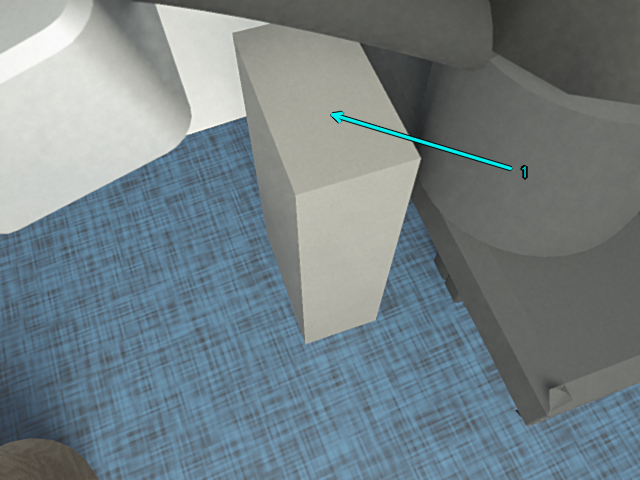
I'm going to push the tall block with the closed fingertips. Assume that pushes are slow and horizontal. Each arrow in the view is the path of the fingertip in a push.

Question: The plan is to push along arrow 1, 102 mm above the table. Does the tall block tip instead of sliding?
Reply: Yes
